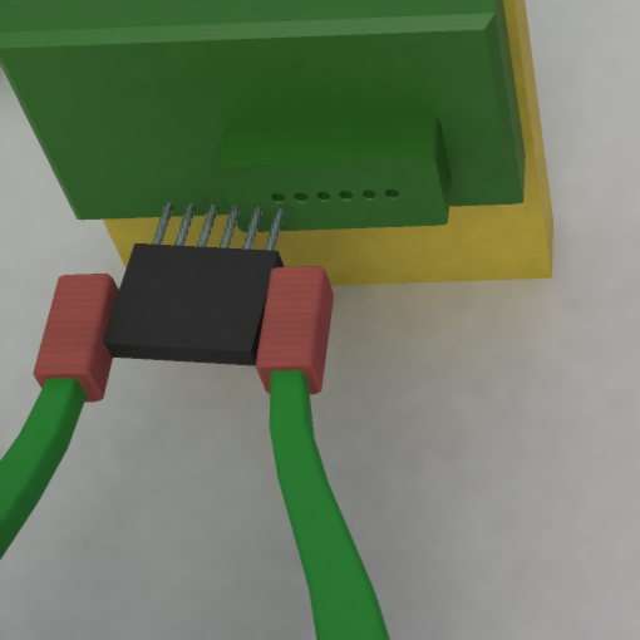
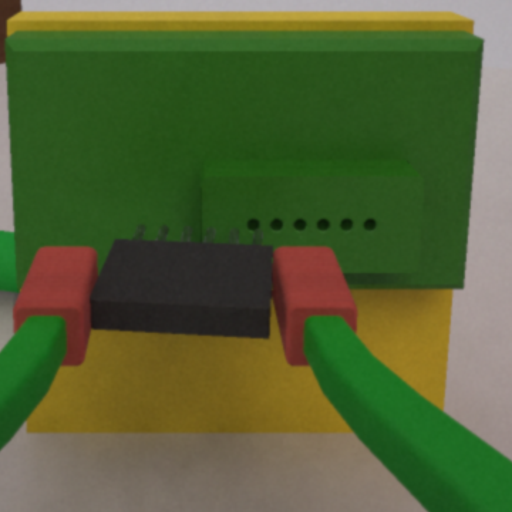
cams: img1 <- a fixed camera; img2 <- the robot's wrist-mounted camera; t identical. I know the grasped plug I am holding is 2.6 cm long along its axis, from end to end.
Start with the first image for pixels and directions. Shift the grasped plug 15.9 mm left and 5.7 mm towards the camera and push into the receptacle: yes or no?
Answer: No. That move goes the wrong way. Swing the grasped plug's tail end 5 degrees right and 5 degrees towards the camera, pivoting on its leading end. Shift the grasped plug 15.9 mm right and 5.7 mm towards the camera. Then slide it straight in.
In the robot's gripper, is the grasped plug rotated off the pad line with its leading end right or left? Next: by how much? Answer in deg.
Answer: 6 degrees right
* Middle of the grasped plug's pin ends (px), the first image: [224, 208]
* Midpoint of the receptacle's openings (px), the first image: [335, 196]
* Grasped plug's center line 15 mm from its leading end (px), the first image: [200, 289]
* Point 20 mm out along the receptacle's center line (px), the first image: [320, 300]
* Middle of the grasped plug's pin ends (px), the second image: [199, 230]
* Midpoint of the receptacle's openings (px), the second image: [311, 225]
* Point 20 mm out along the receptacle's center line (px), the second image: [333, 278]
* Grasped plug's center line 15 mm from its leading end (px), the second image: [188, 276]
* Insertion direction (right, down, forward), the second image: [0.00, -0.24, 0.97]
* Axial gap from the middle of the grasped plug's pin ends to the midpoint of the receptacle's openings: 1.2 mm
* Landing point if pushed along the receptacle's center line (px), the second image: [199, 227]
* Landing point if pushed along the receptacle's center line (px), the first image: [225, 202]
